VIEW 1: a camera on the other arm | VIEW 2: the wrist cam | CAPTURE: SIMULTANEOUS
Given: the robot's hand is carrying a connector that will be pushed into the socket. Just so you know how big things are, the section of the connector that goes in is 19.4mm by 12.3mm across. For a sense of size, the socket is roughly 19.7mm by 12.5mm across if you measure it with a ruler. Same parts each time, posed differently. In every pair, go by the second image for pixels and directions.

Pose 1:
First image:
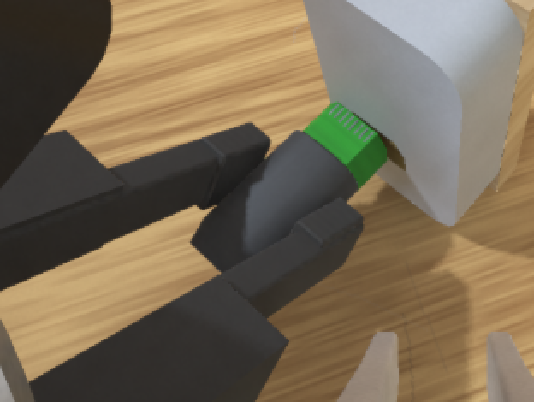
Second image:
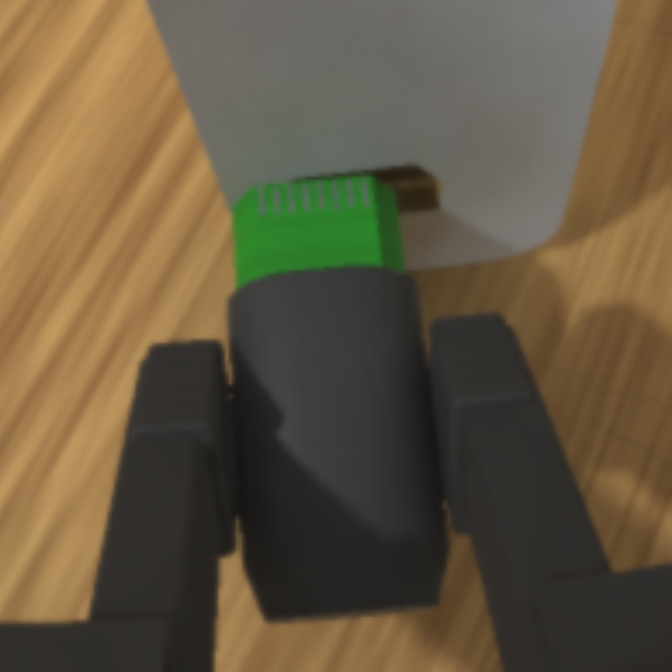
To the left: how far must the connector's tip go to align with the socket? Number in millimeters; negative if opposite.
-5.4
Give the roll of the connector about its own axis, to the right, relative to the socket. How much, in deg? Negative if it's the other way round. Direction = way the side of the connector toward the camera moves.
4
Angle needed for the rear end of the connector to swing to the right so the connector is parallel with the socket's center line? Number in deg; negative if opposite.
0
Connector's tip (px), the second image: (313, 203)
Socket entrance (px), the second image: (358, 196)
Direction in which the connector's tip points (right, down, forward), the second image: [-0.08, -0.89, 0.44]

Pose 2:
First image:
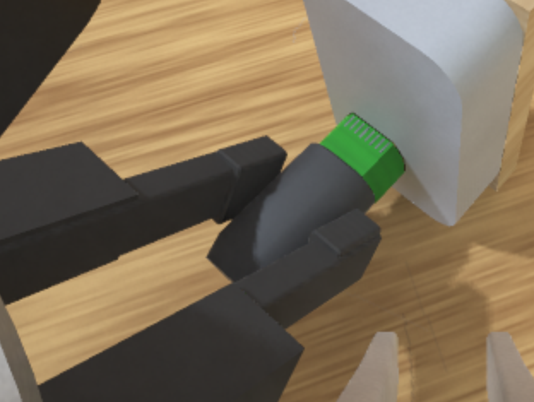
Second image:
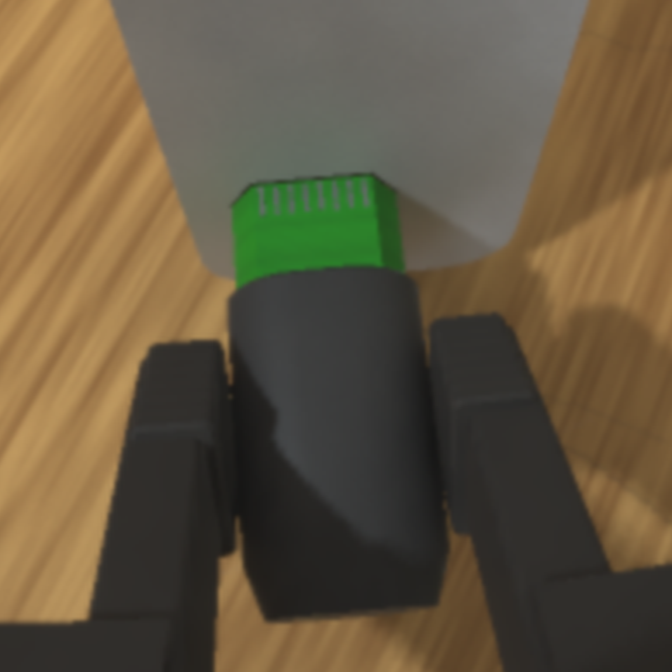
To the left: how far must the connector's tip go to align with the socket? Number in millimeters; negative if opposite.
0.0
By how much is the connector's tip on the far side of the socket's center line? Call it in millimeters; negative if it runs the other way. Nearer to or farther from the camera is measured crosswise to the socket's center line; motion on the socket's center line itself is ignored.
0.0
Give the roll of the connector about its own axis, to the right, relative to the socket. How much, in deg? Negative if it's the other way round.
0
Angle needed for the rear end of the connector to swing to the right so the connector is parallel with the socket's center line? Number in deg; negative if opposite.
0
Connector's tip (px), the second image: (313, 203)
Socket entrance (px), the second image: (313, 201)
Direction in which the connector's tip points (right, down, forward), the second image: [-0.08, -0.89, 0.44]
